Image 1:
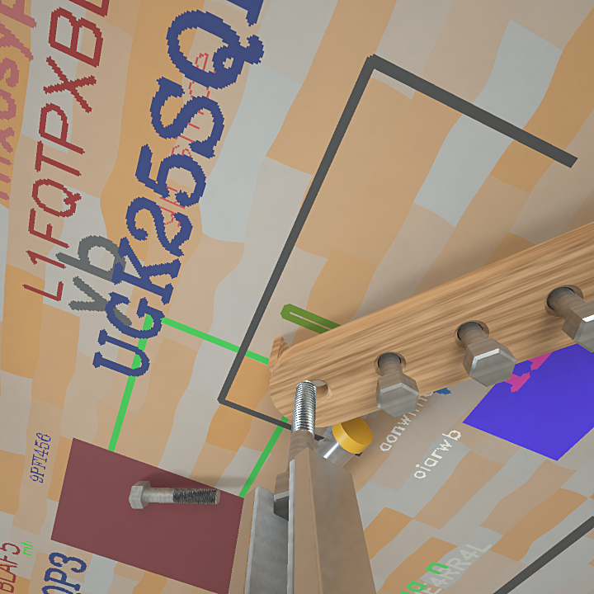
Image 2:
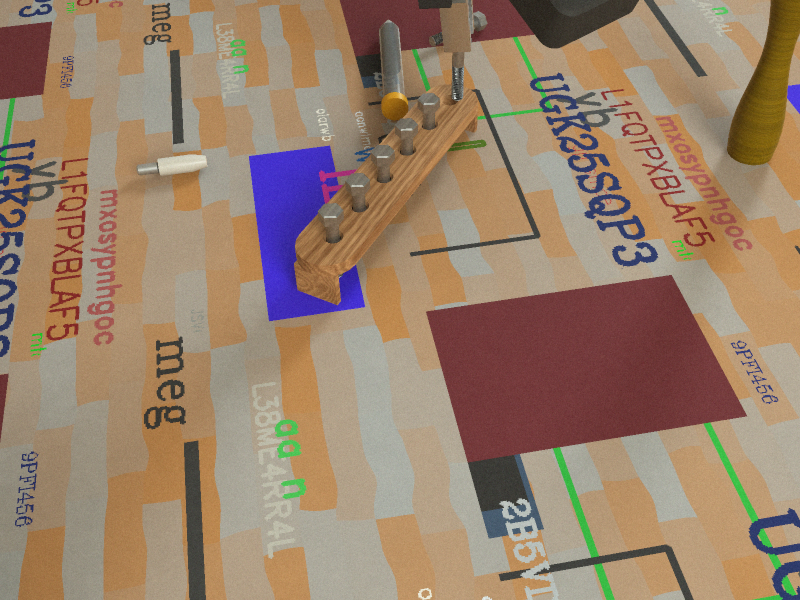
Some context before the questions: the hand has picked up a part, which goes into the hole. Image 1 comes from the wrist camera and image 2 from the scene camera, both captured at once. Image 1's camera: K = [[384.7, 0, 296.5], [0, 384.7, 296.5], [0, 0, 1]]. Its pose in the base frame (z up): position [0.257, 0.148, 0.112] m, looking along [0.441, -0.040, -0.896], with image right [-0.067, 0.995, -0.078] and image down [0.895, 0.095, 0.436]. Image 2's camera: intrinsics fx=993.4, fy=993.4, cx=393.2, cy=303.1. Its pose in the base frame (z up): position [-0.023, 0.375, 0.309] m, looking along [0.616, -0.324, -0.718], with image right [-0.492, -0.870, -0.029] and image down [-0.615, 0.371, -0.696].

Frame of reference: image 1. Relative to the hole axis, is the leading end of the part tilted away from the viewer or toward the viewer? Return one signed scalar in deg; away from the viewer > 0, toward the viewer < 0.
0.6

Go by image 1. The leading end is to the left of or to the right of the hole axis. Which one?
left

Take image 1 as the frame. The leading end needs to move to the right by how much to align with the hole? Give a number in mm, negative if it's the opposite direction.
3.2

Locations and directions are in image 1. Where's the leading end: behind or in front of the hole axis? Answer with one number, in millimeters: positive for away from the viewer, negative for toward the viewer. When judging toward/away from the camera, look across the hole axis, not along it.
-2.3

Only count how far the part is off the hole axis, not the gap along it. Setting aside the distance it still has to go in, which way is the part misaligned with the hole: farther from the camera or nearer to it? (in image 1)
Nearer
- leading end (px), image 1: (306, 388)
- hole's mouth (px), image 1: (317, 391)
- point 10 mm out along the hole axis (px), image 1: (315, 415)
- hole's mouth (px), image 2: (449, 100)
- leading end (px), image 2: (457, 97)
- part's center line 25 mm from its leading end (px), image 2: (458, 54)
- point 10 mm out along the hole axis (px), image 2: (449, 83)
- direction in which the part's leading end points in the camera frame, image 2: [0.03, 0.69, 0.73]
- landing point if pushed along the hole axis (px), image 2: (457, 100)
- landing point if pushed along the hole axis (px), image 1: (306, 384)
